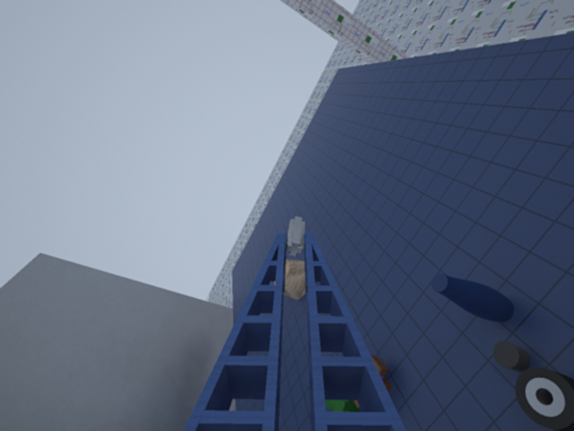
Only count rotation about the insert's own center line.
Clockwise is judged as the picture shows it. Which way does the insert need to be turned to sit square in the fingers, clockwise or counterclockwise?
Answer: Counterclockwise
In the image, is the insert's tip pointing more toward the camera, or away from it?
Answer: Away
